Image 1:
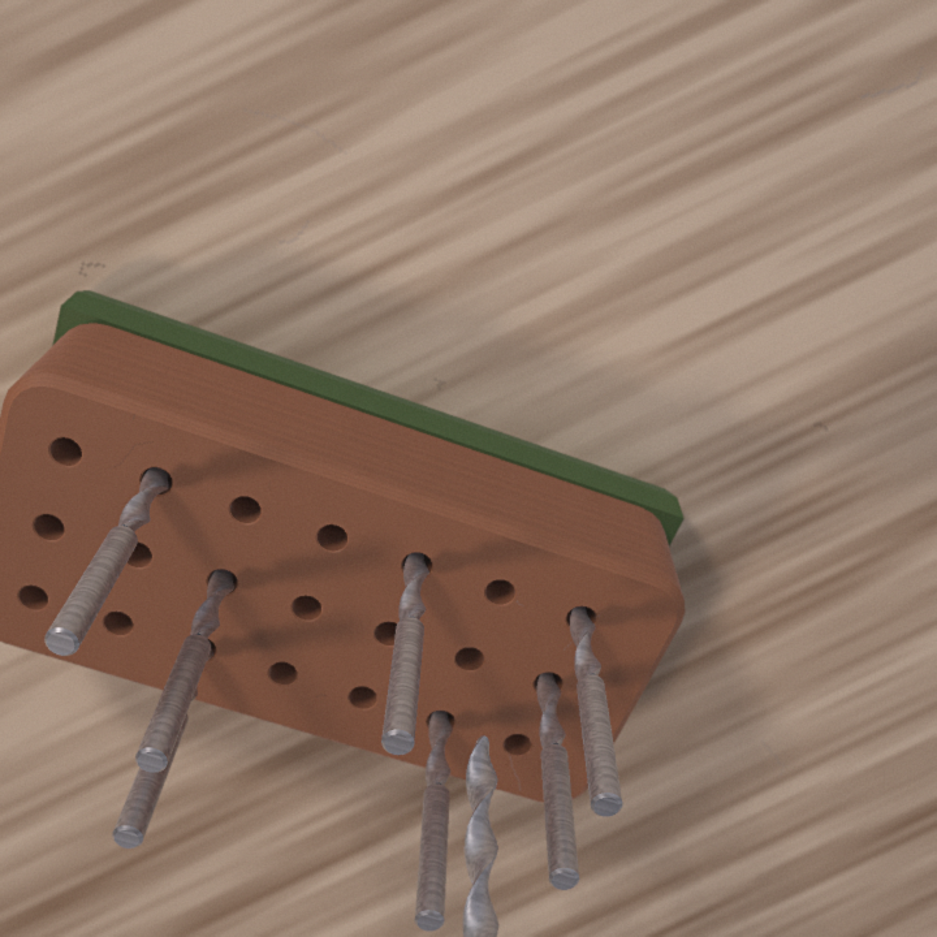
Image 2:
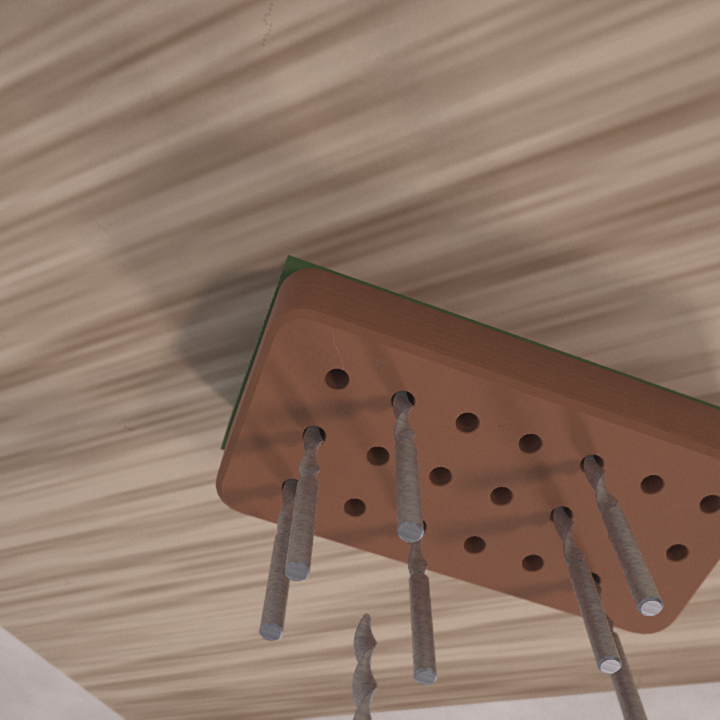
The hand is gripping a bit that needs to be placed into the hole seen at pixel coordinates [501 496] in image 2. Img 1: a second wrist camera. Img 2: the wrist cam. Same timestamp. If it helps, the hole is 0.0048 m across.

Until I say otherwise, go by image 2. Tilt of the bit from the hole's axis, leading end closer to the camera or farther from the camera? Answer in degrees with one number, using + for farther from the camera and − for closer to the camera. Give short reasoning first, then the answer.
If it were straight, the bit would be seen about 44° from end-on
It's seen about 37° from end-on
Its tail end leans 44 - 37 = 7° closer to the camera, so its leading end points farther from the camera
So: 7

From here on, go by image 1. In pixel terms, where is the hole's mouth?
[306, 608]

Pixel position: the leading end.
[482, 746]

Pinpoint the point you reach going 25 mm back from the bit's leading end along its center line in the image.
[480, 917]

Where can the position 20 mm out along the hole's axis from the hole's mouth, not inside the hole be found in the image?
[286, 686]

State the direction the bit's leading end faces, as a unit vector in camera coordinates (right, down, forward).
[0.02, -0.56, 0.83]

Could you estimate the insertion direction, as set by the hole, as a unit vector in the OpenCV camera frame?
[0.02, -0.45, 0.89]

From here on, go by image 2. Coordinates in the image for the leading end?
[365, 622]

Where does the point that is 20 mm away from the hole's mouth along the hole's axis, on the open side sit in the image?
[515, 558]

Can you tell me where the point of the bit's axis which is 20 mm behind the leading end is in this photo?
[364, 704]

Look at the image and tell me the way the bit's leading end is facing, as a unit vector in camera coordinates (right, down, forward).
[0.02, -0.34, 0.94]

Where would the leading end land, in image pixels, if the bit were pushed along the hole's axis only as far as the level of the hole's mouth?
[367, 503]

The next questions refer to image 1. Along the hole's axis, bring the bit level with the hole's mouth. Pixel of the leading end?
[483, 598]
